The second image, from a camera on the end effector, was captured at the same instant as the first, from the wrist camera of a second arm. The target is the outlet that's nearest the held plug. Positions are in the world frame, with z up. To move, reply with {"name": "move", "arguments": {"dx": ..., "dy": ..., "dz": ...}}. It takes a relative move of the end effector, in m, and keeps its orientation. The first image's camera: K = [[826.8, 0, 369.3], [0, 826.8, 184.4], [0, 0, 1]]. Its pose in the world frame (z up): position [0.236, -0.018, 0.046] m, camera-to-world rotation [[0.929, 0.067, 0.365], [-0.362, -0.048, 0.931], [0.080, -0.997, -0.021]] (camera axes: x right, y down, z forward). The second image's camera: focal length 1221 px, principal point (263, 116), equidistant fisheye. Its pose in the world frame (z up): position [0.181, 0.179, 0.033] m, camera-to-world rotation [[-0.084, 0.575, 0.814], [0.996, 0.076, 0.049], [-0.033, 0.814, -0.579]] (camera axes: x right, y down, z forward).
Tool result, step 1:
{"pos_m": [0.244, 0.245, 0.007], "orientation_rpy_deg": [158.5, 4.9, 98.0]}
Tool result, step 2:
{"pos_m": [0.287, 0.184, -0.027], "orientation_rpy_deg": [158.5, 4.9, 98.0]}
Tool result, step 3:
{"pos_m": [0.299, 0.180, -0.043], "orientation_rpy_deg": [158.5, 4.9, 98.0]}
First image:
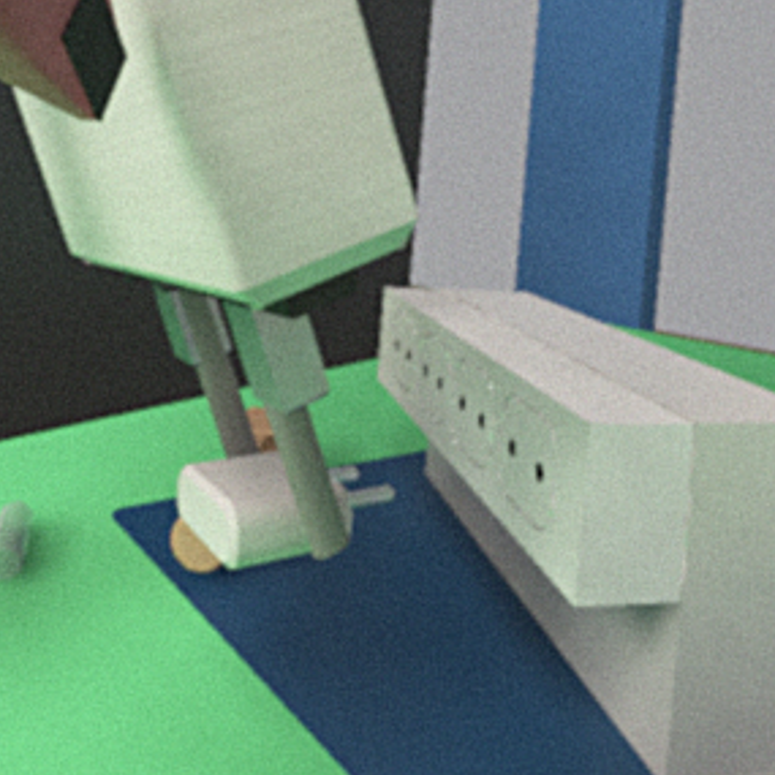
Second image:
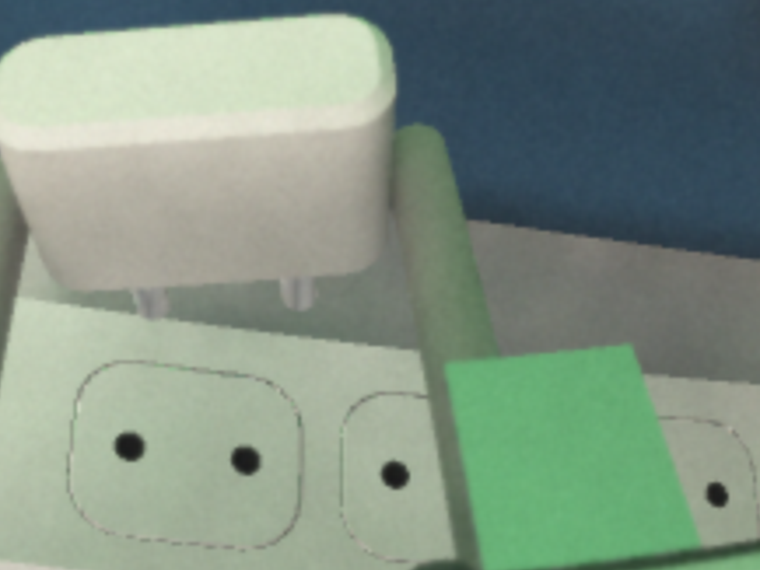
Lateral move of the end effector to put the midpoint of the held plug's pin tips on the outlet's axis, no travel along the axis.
{"name": "move", "arguments": {"dx": 0.000, "dy": 0.003, "dz": 0.005}}

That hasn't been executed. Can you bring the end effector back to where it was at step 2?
{"name": "move", "arguments": {"dx": -0.012, "dy": 0.004, "dz": 0.016}}
